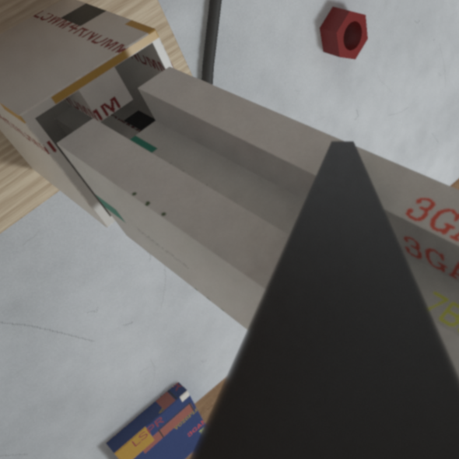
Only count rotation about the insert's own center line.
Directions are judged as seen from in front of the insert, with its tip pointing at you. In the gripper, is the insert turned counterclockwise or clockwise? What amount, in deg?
Clockwise, 16°
